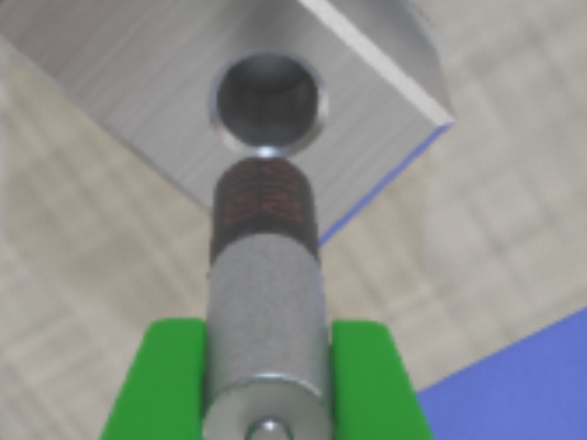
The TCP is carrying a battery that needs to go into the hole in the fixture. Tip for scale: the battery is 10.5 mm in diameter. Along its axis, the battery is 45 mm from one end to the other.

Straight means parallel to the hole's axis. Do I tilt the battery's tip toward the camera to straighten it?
Yes.
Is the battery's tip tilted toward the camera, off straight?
No.
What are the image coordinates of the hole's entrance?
x=267, y=105
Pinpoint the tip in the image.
x=263, y=201
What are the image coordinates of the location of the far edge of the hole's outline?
x=267, y=152
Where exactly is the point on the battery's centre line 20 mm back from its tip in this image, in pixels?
x=265, y=290
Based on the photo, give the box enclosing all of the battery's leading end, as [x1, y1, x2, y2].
[214, 155, 312, 245]
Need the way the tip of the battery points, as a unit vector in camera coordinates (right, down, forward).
[0.00, -0.48, 0.88]
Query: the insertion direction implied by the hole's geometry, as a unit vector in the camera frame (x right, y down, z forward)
[0.01, -0.51, 0.86]
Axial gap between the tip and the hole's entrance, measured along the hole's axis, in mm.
25.7 mm
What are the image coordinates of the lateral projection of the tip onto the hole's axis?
x=266, y=200
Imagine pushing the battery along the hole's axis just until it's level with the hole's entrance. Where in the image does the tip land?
x=265, y=105
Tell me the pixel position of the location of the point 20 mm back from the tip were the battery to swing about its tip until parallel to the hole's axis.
x=261, y=297
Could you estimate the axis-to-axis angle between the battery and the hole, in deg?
2
